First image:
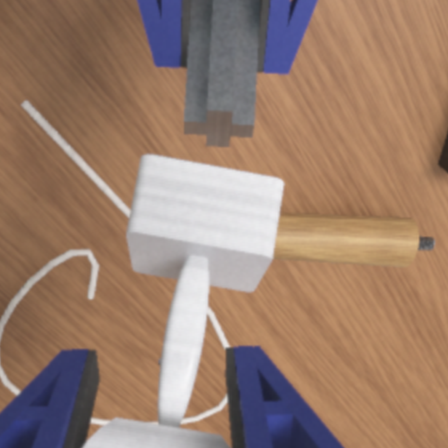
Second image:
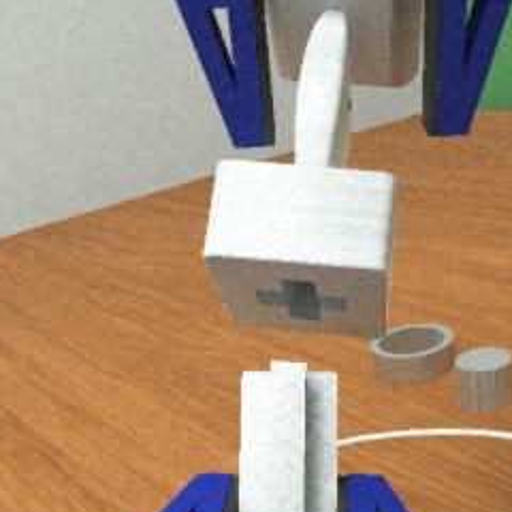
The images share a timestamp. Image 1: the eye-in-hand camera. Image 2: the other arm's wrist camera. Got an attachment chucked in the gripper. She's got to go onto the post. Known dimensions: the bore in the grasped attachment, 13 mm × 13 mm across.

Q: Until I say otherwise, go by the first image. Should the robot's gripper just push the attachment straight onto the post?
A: No. Swing the attachment's rear end 6° right, pivoting on its leading end. Twist it 3° counterclockwise, as seen from its rear end. Move the attachment 1.2 mm right and 1.6 mm towards the camera. Then push it straight on.

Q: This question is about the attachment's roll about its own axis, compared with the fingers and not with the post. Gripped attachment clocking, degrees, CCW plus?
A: -3°

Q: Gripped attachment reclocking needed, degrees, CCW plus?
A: +3°
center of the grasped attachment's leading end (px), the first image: (208, 194)
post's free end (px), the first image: (218, 129)
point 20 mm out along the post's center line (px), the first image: (213, 234)
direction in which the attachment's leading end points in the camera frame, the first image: [0.16, -0.97, 0.15]
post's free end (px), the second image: (291, 377)
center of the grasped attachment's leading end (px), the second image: (301, 301)
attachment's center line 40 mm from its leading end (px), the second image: (334, 52)
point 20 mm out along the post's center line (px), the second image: (293, 242)
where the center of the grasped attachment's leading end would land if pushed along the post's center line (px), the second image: (300, 381)
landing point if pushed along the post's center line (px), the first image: (211, 133)
